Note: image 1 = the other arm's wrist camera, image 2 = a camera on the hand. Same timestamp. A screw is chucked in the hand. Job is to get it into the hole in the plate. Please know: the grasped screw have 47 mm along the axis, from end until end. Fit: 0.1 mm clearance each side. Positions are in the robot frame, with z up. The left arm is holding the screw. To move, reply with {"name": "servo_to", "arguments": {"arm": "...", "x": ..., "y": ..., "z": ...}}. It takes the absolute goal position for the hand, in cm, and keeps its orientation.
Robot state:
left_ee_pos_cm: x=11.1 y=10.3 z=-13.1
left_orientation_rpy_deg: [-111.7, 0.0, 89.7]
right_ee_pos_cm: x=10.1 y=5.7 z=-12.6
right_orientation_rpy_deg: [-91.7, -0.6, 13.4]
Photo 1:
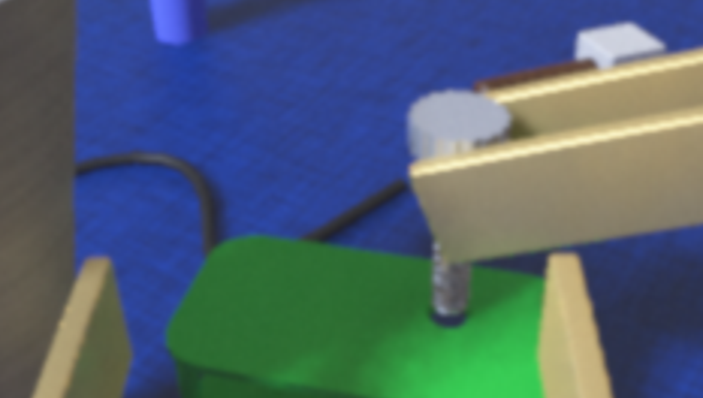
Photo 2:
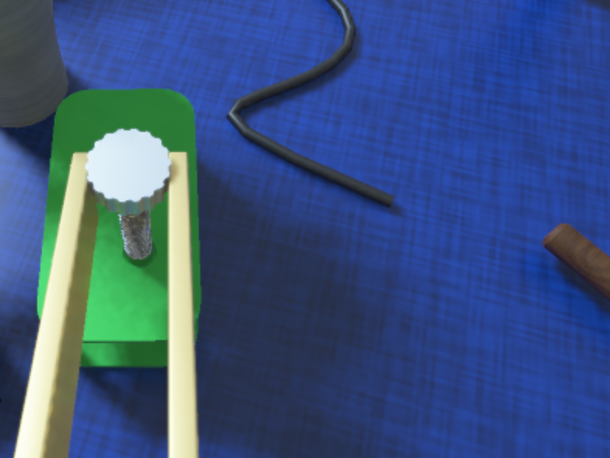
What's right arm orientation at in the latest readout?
[-91.7, -0.6, 13.4]
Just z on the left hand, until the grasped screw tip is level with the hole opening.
{"name": "servo_to", "arguments": {"arm": "left", "x": 11.1, "y": 10.3, "z": -13.4}}
